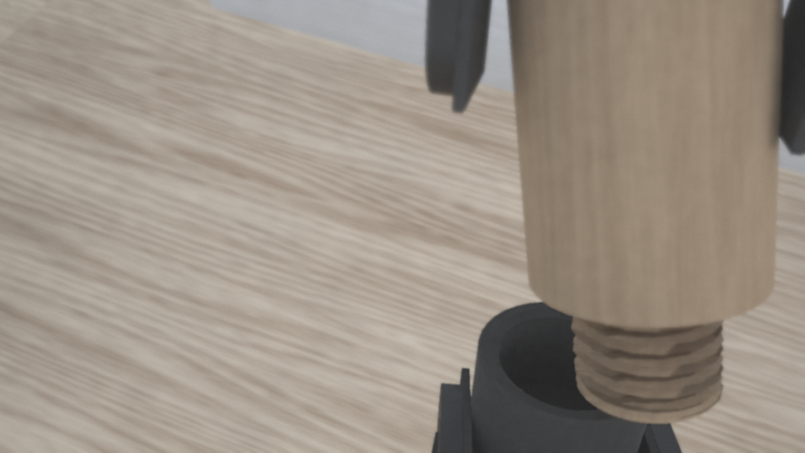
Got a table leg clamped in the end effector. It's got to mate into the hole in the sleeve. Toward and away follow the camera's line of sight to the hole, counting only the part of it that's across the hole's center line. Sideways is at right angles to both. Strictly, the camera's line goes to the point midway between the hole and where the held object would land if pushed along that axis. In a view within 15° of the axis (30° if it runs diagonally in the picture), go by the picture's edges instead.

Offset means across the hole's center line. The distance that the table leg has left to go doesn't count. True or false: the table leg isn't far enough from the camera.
True

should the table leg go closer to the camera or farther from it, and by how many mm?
farther from the camera, 5.5 mm

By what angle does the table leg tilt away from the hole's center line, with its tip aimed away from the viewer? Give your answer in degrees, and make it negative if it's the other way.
-8

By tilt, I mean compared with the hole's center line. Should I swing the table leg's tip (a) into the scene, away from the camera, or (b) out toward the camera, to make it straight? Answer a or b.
a

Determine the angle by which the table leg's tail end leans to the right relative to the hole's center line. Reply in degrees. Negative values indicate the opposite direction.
-14

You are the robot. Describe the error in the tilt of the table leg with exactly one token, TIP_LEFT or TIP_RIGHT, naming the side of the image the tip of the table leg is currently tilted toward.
TIP_RIGHT

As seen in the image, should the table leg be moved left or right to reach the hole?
Left

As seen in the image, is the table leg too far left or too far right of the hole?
Too far right
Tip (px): (646,384)
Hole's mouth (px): (566,354)
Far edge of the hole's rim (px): (579,316)
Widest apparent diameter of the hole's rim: 141 px
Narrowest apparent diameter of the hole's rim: 87 px
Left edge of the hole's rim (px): (502,333)
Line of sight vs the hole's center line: 50 degrees
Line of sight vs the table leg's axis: 58 degrees
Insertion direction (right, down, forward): [-0.03, 0.86, 0.50]
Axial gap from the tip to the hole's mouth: 3.8 mm
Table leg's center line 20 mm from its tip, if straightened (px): (693,235)
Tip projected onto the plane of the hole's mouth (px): (638,408)
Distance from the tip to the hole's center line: 11.1 mm
